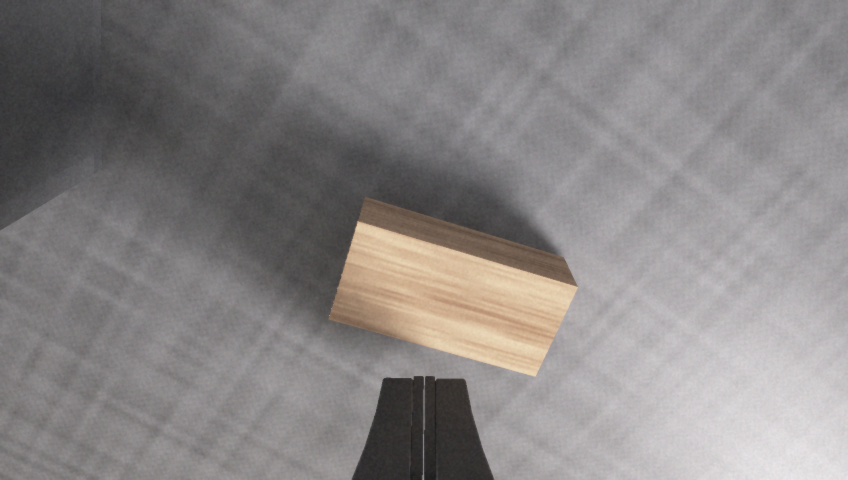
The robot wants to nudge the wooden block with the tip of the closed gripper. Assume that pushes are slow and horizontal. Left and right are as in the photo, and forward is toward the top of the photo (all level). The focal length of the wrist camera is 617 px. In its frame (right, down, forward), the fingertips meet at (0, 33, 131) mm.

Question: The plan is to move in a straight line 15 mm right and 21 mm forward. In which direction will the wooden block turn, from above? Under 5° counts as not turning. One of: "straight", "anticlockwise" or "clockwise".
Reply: anticlockwise
